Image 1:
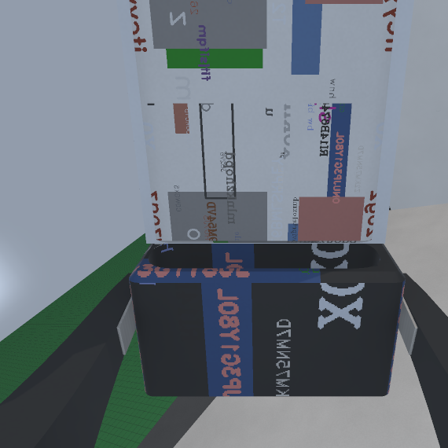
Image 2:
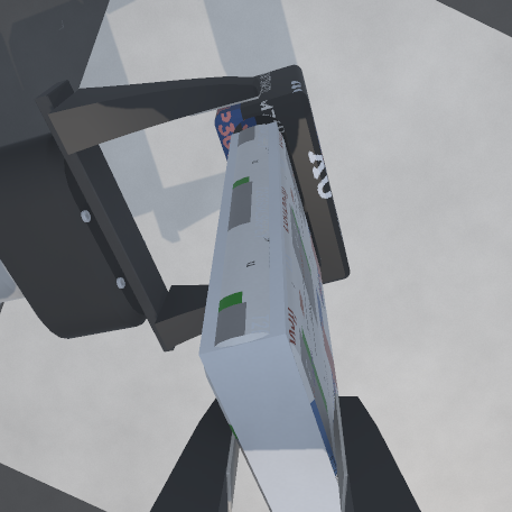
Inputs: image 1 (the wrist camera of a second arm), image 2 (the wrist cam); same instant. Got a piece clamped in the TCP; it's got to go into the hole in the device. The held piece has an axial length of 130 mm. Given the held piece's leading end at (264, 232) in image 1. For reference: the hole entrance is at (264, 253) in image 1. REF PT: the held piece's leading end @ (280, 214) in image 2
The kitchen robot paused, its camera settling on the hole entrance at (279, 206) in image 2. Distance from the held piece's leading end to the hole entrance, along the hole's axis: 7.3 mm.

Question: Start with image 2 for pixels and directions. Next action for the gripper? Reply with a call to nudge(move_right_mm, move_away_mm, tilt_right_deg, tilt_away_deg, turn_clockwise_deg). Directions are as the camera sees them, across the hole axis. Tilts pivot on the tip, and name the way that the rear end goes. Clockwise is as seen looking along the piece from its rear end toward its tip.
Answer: nudge(0.0, 0.0, 0, 0, 0)

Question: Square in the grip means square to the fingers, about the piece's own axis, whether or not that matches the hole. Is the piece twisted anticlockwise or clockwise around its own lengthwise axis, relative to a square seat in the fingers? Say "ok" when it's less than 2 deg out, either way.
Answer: Anticlockwise
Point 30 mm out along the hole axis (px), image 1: (264, 162)
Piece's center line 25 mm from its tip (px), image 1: (263, 154)
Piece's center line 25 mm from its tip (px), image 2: (281, 243)
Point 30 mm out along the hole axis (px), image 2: (281, 240)
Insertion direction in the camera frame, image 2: [-0.03, -0.60, 0.80]
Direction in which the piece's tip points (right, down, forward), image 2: [-0.03, -0.60, 0.80]
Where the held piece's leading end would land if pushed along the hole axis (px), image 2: (279, 206)
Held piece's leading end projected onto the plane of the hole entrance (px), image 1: (264, 253)
